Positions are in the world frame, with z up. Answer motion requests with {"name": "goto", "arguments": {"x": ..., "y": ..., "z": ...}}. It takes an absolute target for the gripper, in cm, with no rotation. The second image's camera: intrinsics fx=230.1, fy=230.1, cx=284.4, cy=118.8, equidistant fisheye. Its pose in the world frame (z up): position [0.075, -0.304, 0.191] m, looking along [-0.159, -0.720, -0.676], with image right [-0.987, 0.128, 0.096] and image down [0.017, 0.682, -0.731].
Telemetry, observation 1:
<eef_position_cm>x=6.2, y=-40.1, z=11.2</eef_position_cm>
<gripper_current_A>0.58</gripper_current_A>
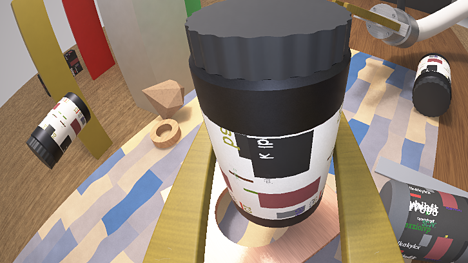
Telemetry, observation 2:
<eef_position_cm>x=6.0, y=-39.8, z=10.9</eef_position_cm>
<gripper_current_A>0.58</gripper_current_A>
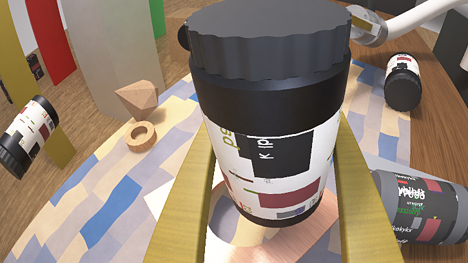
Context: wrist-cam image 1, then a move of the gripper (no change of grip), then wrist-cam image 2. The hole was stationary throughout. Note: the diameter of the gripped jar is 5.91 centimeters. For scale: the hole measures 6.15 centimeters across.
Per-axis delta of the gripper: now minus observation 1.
x=-0.2, y=0.3, z=-0.3

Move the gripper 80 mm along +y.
{"name": "goto", "arguments": {"x": 6.0, "y": -31.8, "z": 10.9}}

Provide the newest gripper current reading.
0.58 A
